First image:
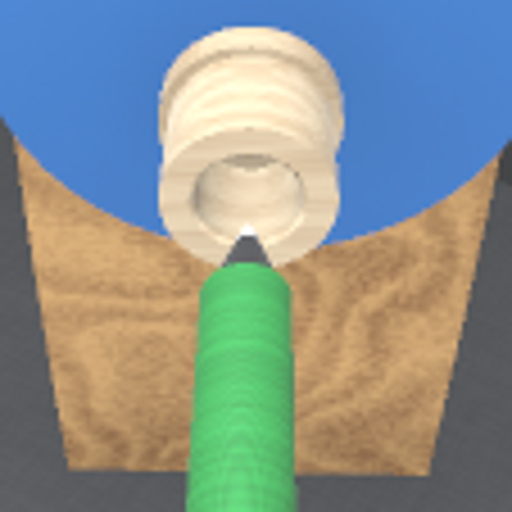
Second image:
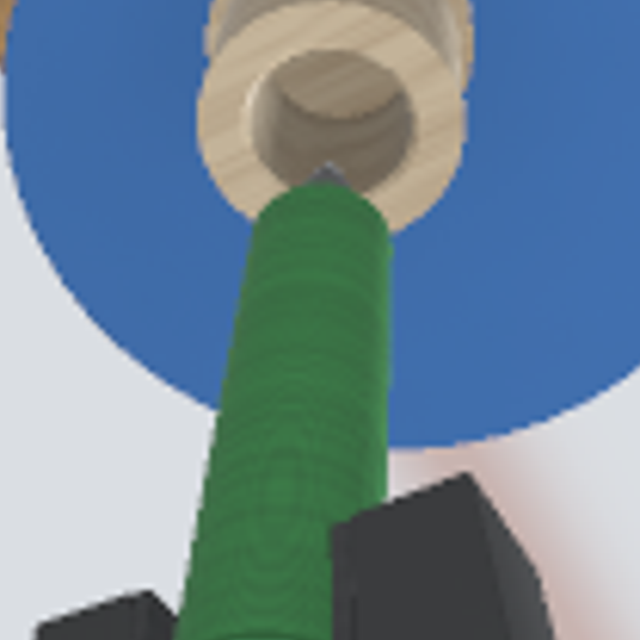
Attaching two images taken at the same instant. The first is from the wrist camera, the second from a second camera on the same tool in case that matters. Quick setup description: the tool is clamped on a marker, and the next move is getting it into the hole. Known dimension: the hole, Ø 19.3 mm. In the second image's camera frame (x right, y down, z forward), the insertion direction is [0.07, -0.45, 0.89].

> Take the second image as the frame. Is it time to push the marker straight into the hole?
Yes. It's lined up and straight, so push it straight in.

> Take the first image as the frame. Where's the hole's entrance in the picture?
(248, 202)

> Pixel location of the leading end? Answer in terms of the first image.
(248, 228)

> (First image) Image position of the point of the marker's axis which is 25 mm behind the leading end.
(245, 331)

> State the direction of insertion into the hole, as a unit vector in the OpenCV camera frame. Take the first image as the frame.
[-0.02, -0.82, 0.58]

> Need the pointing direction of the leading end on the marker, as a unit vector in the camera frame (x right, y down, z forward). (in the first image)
[-0.01, -0.82, 0.58]

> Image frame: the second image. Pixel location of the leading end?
(329, 167)

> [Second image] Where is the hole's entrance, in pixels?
(330, 128)

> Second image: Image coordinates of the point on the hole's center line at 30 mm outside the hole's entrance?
(314, 261)

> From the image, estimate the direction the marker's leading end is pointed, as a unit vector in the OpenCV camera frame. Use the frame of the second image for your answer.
[0.07, -0.45, 0.89]

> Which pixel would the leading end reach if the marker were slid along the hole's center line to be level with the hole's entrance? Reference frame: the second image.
(333, 134)

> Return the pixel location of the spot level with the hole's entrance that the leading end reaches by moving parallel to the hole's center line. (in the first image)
(248, 198)
